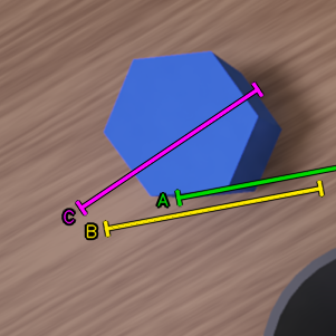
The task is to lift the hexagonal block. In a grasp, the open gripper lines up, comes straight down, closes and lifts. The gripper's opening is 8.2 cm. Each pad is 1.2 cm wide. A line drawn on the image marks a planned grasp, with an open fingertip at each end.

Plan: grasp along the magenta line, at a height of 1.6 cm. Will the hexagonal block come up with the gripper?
Yes.
